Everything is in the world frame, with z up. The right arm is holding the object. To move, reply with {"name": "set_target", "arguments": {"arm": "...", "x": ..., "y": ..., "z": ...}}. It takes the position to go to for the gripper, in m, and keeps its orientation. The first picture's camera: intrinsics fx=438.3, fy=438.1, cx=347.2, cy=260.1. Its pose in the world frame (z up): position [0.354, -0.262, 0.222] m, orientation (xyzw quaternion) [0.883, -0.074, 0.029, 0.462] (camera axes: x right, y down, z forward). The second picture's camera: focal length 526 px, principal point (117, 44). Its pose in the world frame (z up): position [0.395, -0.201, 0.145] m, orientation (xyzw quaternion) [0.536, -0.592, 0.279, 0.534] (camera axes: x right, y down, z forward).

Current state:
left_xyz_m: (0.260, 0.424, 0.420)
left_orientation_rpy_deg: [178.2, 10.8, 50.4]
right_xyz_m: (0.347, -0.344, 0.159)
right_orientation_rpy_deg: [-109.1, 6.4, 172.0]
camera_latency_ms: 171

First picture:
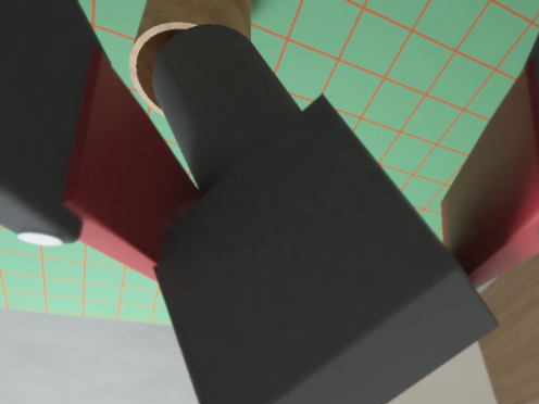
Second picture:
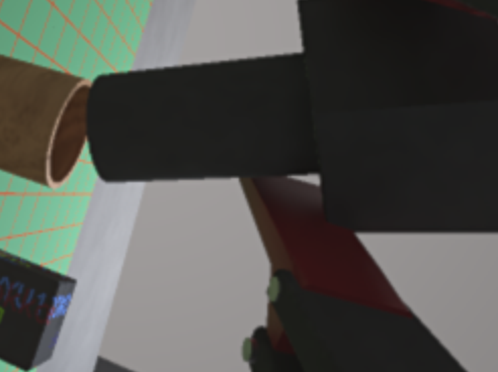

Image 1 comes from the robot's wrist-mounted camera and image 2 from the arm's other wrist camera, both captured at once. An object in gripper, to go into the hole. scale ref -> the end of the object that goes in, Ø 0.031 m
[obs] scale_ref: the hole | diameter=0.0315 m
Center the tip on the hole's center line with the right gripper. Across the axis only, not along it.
{"name": "set_target", "arguments": {"arm": "right", "x": 0.338, "y": -0.350, "z": 0.159}}
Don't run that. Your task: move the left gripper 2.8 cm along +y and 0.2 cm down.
{"name": "set_target", "arguments": {"arm": "left", "x": 0.260, "y": 0.452, "z": 0.418}}
